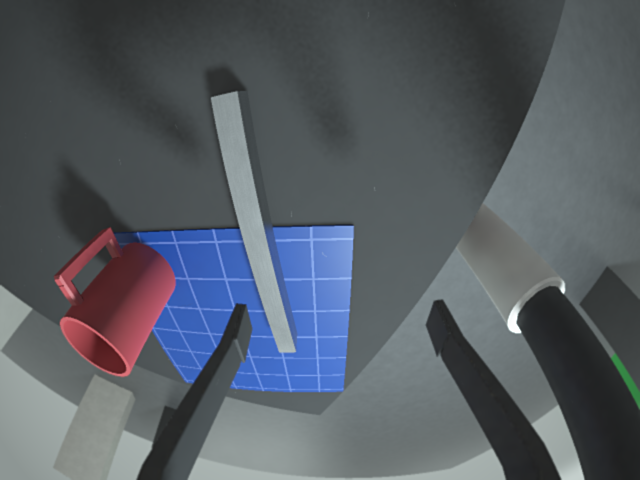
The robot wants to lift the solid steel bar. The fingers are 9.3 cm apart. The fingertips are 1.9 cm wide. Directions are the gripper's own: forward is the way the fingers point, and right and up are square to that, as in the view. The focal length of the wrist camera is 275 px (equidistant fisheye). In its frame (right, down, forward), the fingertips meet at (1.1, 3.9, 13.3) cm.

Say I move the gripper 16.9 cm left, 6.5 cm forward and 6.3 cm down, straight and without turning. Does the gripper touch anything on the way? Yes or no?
Yes

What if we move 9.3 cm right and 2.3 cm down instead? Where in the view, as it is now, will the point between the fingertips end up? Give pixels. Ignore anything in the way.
(485, 331)

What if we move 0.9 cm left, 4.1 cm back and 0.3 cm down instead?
(323, 394)
